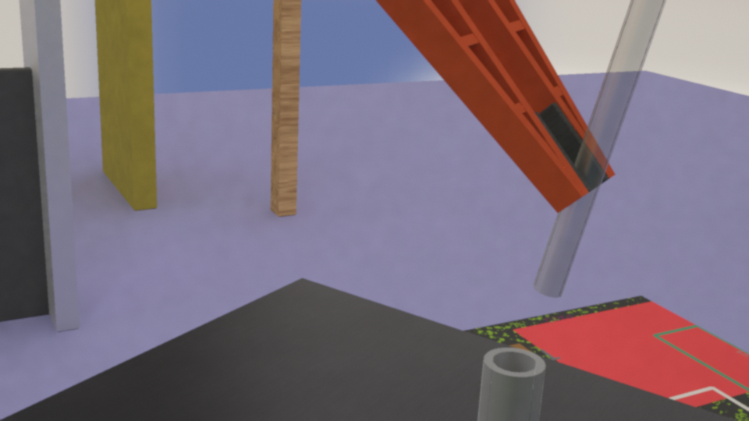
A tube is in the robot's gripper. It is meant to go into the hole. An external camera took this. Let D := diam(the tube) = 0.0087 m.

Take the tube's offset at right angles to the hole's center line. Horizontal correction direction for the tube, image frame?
left
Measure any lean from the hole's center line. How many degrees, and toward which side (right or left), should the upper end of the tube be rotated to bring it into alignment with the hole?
11° to the left
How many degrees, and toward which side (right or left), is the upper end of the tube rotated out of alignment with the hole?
11° to the right
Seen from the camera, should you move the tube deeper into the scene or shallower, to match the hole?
Shallower
